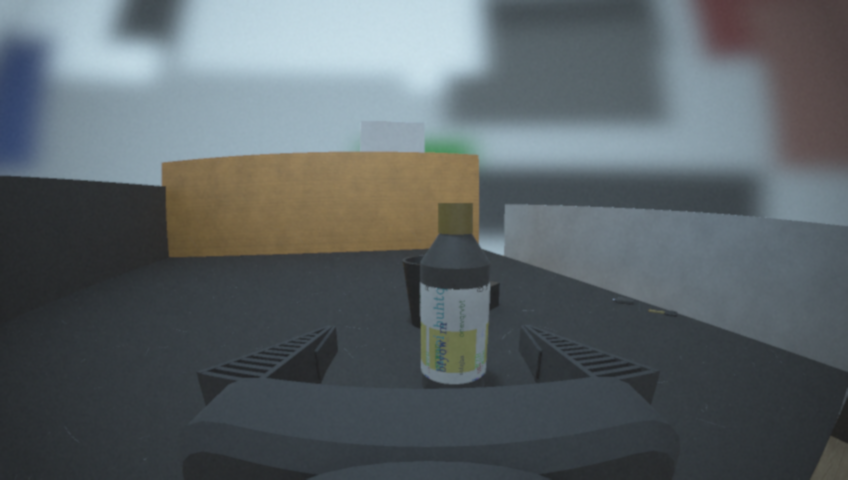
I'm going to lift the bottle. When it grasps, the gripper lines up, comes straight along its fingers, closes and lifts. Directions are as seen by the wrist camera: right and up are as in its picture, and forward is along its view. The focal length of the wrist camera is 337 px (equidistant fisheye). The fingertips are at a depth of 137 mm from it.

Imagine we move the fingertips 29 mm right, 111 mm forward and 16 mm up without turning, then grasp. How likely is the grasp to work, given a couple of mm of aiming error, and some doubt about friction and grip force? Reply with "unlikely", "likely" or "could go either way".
unlikely

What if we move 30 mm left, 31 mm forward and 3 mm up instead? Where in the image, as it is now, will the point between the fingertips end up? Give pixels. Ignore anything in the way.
(368, 317)

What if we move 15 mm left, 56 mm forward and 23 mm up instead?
(401, 273)
